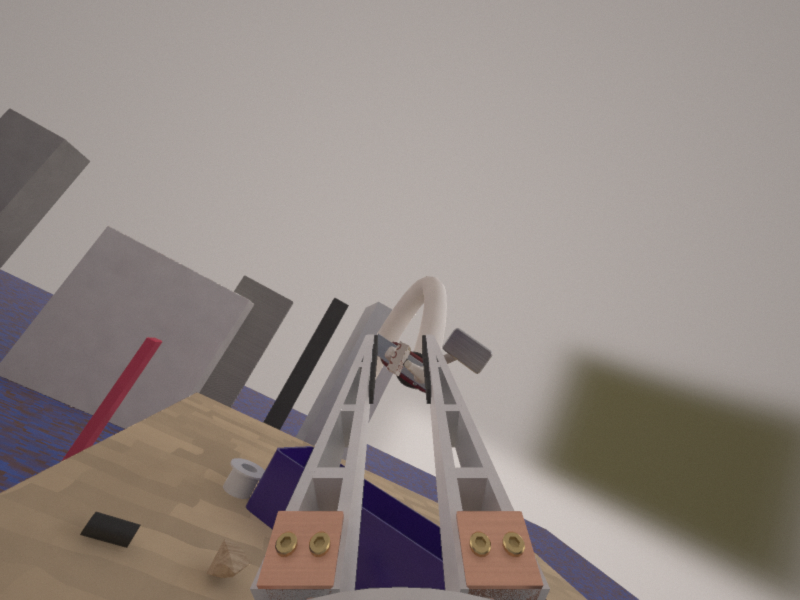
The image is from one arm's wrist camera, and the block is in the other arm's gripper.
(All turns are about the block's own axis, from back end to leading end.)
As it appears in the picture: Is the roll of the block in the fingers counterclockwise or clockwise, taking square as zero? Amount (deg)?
Counterclockwise, 9 degrees
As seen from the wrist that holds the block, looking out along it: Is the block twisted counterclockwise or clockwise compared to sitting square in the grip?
Clockwise
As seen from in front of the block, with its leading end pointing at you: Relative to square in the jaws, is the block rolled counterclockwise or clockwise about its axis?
Counterclockwise
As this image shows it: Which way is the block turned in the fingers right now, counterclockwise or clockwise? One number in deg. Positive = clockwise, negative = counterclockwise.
-9
